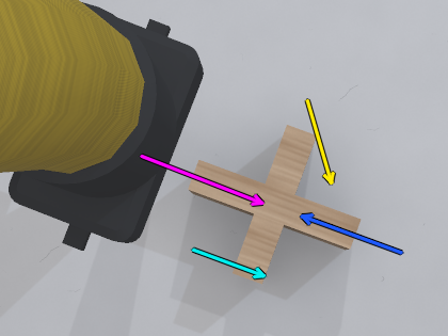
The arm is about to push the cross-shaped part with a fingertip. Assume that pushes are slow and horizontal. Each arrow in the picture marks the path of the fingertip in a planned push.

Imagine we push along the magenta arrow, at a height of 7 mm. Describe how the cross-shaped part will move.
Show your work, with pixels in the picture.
The push goes from [141, 156] to [262, 203].
In the picture, it goes mostly right.
The center of mass is at [274, 206].
The push's line passes through the center of mass.
Pushing right, through the center of mass, slides it with almost no turn.
Answer: It slides along with almost no turn.
